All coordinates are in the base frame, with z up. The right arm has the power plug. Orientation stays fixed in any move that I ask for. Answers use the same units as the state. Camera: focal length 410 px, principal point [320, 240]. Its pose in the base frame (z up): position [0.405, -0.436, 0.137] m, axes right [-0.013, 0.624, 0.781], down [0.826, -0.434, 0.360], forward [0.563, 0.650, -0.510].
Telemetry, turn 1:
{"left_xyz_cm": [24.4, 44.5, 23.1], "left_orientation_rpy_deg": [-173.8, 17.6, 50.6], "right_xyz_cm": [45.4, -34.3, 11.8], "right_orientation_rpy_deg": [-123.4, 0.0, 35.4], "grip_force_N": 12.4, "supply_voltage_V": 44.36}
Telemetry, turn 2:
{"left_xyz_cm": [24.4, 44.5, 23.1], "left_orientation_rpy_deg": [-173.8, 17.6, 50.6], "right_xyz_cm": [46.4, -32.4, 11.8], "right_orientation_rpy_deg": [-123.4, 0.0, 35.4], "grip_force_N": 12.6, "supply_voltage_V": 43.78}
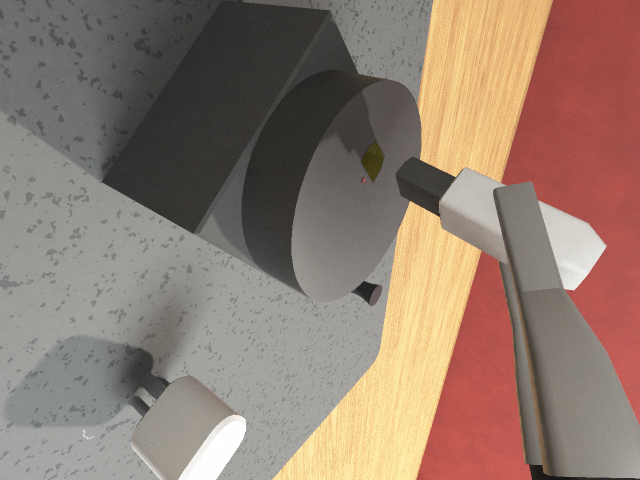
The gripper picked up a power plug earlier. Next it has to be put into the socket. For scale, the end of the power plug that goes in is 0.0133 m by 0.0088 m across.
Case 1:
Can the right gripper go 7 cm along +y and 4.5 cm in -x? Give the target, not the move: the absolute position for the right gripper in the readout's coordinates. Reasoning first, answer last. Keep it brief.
Now at [46.4, -32.4, 11.8]
Move by [-4.5, 7.0, 0.0]
x: 46.4 - 4.5 = 41.9
y: -32.4 + 7.0 = -25.4
z: 11.8 + 0.0 = 11.8
Answer: [41.9, -25.4, 11.8]

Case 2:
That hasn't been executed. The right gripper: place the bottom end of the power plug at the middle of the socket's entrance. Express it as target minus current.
[-0.1, 0.0, -1.2]
